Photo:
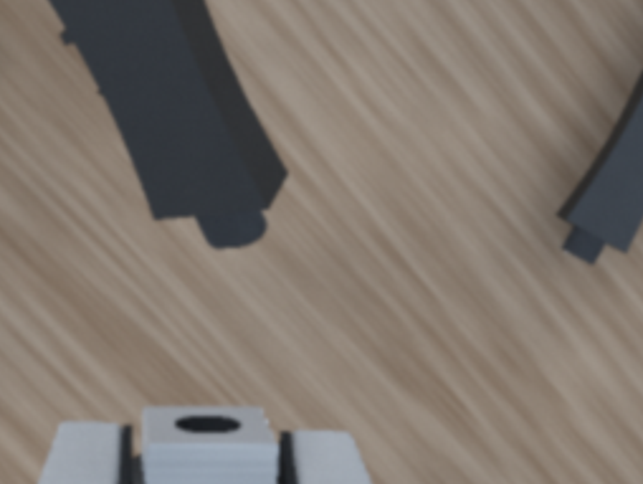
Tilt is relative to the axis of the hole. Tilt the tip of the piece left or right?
Left
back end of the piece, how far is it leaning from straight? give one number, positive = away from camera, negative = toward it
-22.3°
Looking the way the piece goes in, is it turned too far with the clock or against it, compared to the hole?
With it
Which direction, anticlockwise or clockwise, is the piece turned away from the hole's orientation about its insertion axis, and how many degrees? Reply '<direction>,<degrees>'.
clockwise,33.8
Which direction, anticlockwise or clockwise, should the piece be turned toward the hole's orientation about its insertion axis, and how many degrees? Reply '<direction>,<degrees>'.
anticlockwise,33.8
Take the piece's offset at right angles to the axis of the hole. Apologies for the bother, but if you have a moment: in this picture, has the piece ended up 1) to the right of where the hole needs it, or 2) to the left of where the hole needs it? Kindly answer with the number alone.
1
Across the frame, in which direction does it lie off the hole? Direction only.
right
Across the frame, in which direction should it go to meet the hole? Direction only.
left
